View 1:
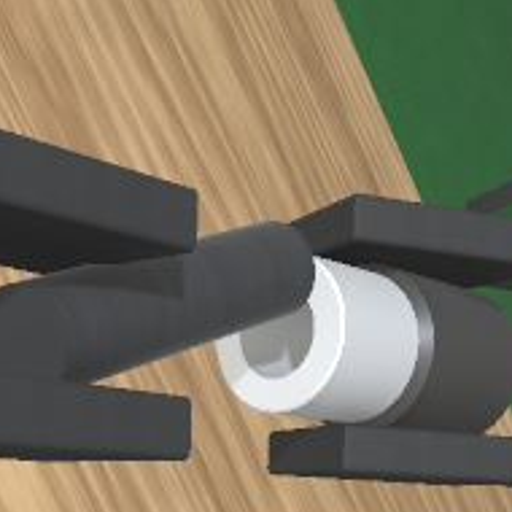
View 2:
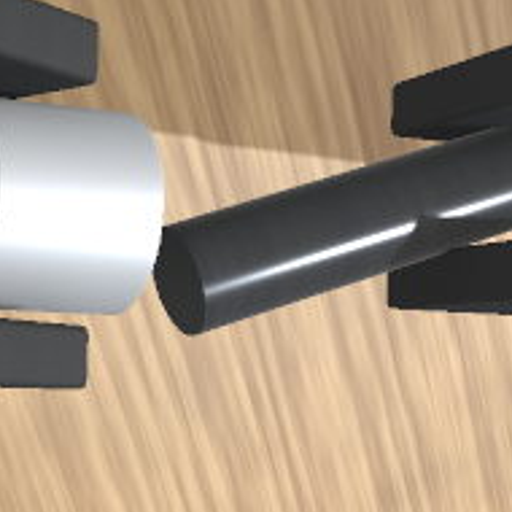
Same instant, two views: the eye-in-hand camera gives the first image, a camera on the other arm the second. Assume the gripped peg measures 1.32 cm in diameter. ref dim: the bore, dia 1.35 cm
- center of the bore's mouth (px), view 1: [276, 332]
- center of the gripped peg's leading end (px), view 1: [274, 269]
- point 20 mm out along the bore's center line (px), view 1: [181, 313]
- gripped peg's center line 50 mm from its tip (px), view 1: [21, 343]
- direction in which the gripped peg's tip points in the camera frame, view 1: [0.62, -0.30, 0.73]
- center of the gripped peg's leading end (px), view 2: [177, 281]
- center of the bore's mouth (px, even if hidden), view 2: [120, 215]
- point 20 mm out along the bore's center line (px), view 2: [269, 227]
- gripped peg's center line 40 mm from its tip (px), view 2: [457, 193]
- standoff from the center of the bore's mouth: 6 mm
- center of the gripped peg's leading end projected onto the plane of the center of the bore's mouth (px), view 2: [133, 279]
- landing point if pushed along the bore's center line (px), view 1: [299, 275]
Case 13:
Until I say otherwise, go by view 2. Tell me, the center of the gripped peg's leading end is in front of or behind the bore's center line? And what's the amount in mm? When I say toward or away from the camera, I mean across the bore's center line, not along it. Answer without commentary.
in front, 5 mm
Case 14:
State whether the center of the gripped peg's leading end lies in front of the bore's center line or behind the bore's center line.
in front
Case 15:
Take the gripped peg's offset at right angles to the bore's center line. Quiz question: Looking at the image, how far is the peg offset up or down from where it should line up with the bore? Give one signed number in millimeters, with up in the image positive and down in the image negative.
-7 mm
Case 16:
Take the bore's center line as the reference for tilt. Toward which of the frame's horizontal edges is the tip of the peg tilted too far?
Toward the bottom edge
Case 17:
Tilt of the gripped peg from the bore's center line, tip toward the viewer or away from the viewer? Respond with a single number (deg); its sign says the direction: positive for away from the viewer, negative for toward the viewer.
1.2
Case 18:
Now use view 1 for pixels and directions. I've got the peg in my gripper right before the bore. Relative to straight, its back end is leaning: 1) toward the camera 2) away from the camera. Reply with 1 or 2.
1
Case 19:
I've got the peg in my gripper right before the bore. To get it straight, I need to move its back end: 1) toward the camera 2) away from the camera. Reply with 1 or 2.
2
